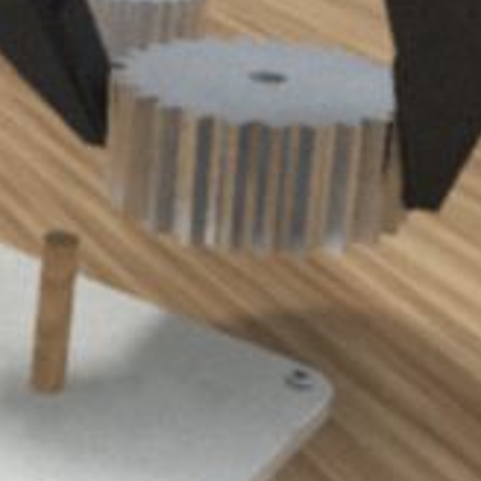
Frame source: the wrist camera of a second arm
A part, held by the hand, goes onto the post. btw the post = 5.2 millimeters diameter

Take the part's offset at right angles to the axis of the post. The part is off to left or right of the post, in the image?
Right
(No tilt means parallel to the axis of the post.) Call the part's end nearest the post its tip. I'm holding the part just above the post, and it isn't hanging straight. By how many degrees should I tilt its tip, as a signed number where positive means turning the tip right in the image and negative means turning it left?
-3°
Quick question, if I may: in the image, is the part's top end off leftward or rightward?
It is off 3° leftward.
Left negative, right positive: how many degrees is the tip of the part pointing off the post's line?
3°
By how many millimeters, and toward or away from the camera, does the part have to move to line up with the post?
14.8 mm toward the camera.
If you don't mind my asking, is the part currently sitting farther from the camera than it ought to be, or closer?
farther
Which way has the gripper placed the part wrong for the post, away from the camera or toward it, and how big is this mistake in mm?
Away from the camera, 14.8 mm.
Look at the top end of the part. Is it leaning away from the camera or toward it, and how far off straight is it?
Away from the camera, 2 degrees
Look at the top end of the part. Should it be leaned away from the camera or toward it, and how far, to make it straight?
Toward the camera, 2 degrees
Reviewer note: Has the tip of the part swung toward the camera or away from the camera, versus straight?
The tip has swung 2° toward the camera.
